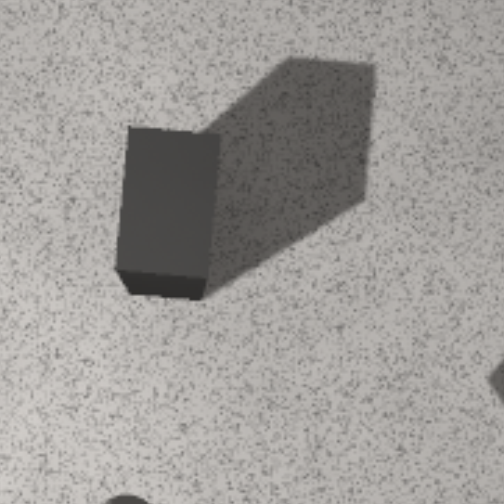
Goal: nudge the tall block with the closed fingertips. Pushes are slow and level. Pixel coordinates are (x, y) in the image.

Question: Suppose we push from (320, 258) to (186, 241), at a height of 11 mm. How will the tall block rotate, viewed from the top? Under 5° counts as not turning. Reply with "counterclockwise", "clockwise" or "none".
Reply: none
